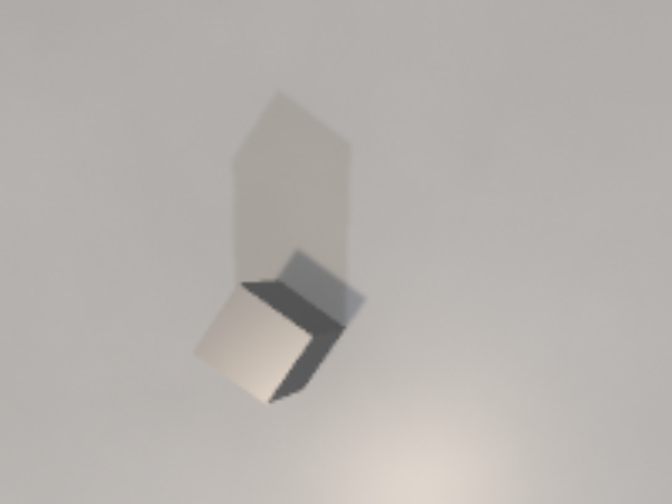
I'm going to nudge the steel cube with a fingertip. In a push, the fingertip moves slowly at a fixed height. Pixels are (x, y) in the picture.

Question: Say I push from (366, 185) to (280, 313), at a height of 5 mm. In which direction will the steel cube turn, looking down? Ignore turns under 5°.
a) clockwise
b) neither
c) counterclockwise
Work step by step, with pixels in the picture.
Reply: In the picture, it goes mostly down.
The center of mass is at (272, 339). Projected to the push's height, it's at (282, 337).
The push's line passes left of the center of mass.
Pushing down, left of the center of mass, turns it counterclockwise.
Answer: c
